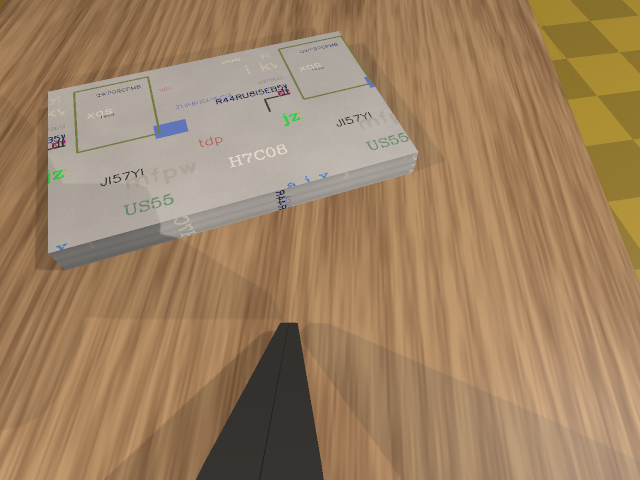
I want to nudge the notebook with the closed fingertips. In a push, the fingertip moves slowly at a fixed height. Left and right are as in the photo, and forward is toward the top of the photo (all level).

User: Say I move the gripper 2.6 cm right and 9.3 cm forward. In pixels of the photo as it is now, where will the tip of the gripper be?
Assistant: (358, 122)

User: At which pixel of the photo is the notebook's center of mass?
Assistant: (224, 130)

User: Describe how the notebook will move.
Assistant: It slides, and turns counterclockwise by about 20° (seen from above).
